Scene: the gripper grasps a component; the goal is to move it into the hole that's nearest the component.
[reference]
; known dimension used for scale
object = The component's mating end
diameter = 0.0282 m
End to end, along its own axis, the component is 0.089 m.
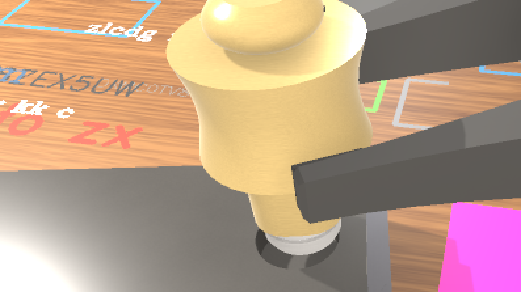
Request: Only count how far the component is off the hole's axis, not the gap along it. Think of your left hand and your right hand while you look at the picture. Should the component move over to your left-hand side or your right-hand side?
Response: It should move over to the left-hand side.
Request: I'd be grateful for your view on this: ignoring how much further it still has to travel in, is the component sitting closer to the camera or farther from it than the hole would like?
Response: farther
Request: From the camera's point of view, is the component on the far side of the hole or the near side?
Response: The far side
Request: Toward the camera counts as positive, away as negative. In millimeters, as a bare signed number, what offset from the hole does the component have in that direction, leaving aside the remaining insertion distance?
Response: -1.4
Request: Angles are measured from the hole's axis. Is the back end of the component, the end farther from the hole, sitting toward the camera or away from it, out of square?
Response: Away from it
